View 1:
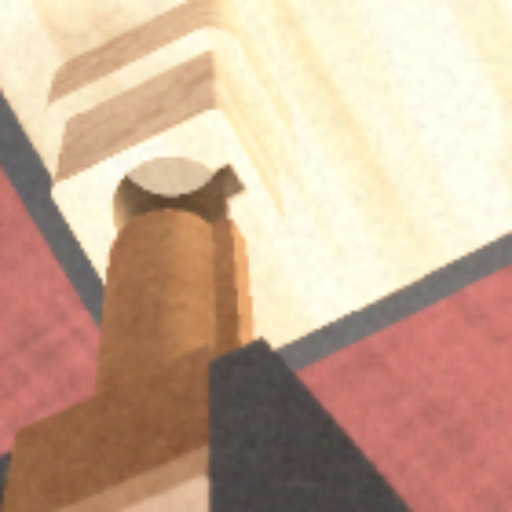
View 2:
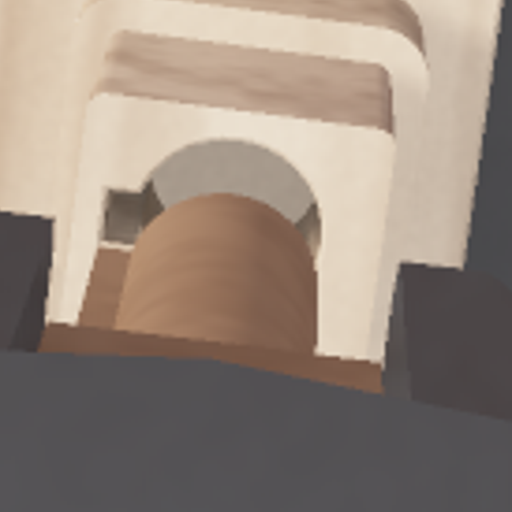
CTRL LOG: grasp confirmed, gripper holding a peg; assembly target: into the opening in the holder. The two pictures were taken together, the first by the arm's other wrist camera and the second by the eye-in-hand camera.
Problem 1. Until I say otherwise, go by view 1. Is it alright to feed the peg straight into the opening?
Yes. It's lined up and straight, so guide it straight in.

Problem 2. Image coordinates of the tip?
(168, 264)

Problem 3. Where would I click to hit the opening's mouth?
(169, 211)

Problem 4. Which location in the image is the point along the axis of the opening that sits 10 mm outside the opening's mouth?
(168, 258)

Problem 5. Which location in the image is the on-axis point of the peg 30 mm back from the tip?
(164, 452)

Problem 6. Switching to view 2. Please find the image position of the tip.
(221, 286)

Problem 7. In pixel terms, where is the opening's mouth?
(227, 232)

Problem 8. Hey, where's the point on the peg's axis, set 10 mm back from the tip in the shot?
(214, 343)

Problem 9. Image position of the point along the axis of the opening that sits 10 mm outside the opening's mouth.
(220, 282)

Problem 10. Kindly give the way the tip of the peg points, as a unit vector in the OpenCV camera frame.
[-0.03, -0.21, 0.98]

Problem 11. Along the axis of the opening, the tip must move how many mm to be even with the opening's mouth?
11 mm

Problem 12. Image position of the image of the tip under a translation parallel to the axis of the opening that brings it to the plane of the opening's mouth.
(228, 230)

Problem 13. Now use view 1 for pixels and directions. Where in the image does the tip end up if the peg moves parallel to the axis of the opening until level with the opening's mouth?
(169, 212)

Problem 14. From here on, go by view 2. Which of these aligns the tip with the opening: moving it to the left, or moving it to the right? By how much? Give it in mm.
0 mm
